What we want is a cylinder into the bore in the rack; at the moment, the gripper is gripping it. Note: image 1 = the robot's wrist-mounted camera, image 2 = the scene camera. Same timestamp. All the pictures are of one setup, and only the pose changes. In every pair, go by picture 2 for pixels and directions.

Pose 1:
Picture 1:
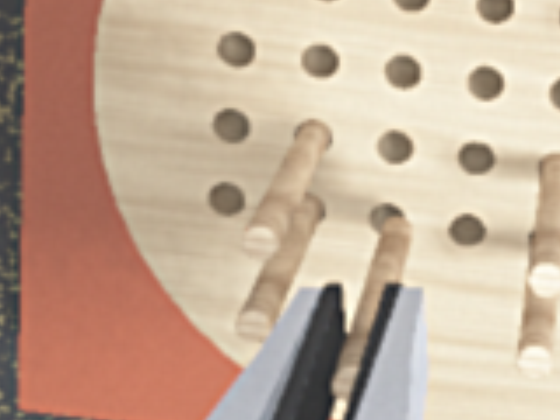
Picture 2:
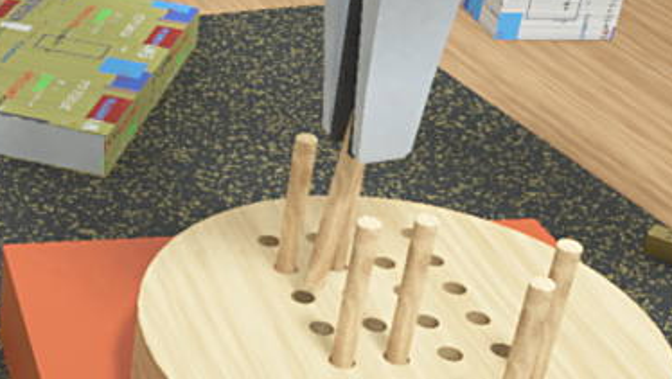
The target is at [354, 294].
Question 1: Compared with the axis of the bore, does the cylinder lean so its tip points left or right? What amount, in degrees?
5 degrees left
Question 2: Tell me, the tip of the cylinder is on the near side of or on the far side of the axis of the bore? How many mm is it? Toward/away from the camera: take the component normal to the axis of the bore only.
6.6 mm to the near side

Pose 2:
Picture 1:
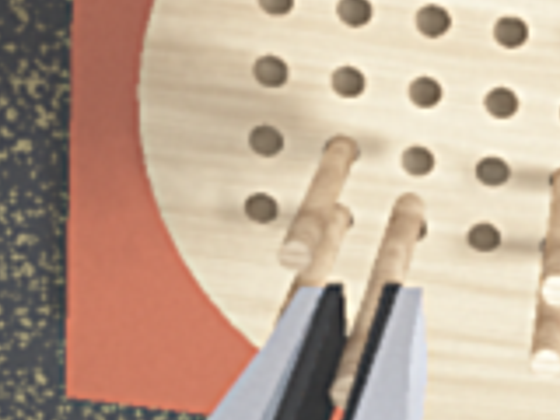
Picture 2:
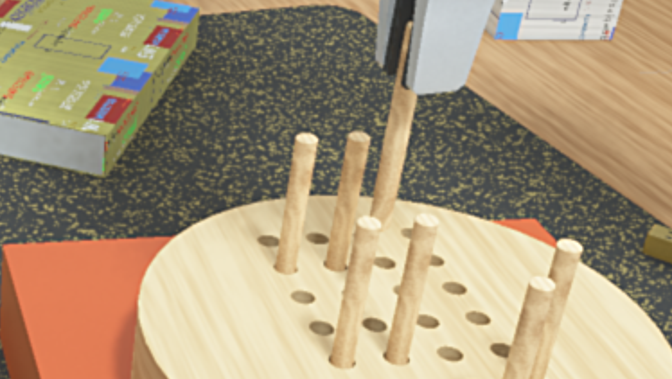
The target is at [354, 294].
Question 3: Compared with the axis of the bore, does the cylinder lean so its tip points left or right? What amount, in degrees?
0 degrees
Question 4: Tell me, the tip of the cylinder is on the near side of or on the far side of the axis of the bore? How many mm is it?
0.4 mm to the near side

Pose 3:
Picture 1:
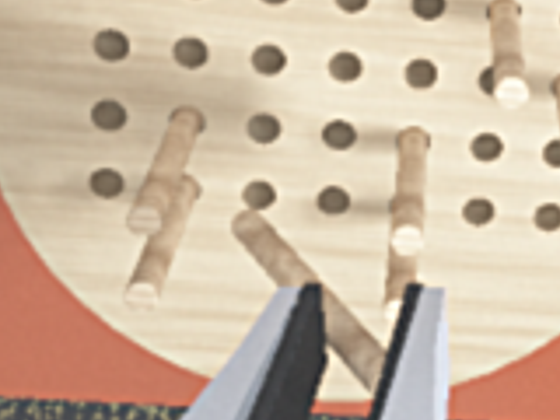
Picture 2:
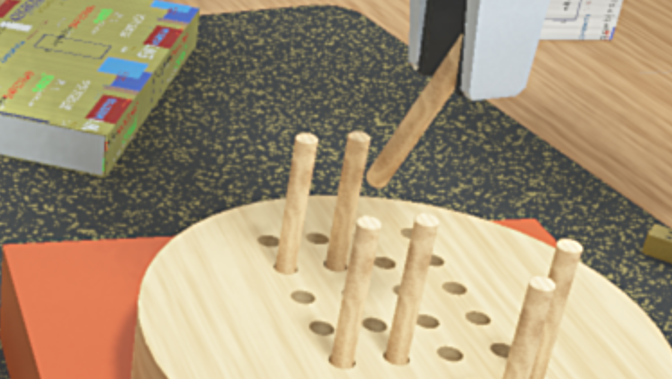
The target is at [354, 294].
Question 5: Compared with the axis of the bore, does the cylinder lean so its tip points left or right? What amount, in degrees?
15 degrees left
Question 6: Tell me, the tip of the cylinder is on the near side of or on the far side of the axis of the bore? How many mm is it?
1.5 mm to the near side

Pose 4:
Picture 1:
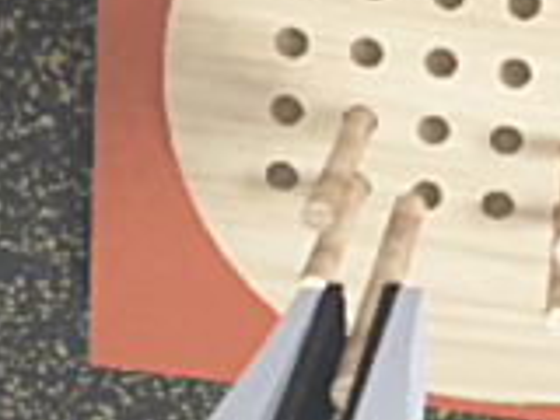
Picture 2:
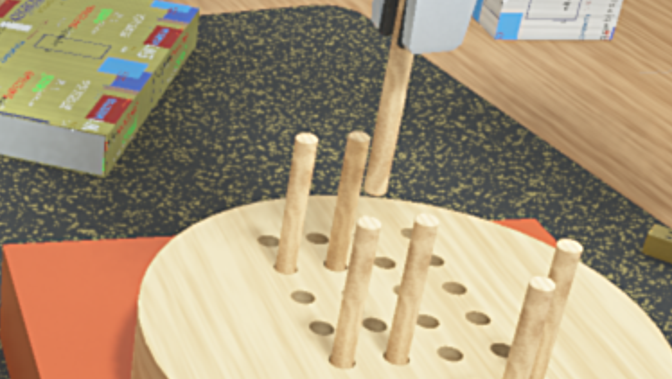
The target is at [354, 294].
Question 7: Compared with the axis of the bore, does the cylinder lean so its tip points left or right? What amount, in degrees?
0 degrees
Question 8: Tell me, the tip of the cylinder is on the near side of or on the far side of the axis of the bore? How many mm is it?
0.0 mm

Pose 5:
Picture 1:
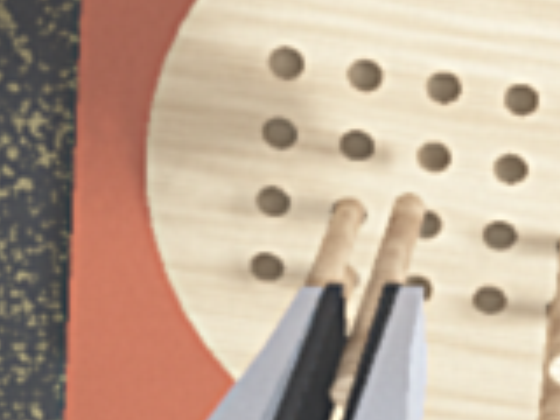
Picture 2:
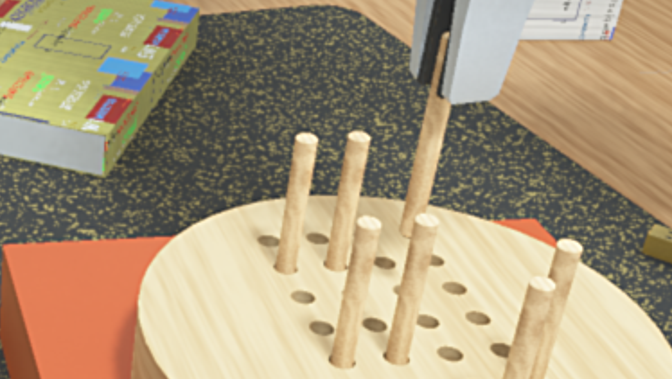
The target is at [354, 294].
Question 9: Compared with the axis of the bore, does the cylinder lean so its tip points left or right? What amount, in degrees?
1 degree left
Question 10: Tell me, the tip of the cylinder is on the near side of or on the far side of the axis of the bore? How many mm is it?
6.4 mm to the far side

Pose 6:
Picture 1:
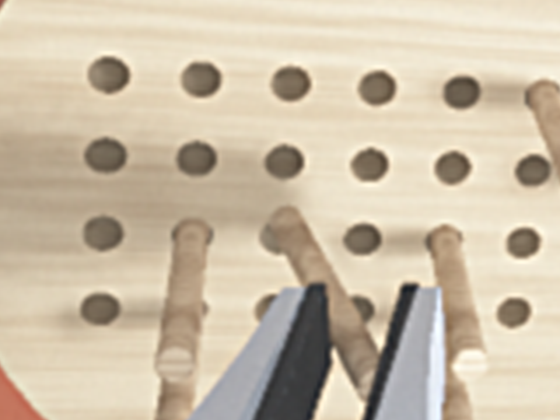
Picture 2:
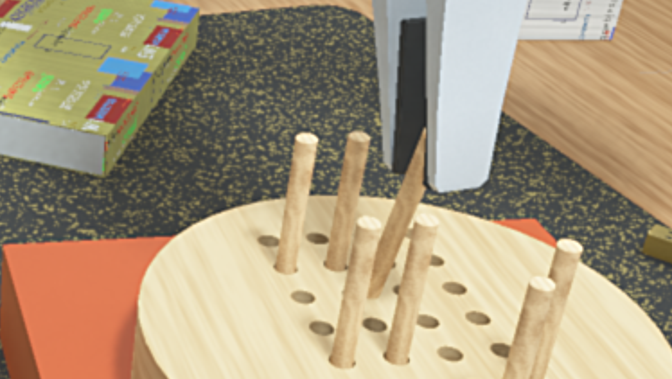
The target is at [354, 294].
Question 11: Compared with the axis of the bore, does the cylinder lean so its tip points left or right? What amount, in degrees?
8 degrees left
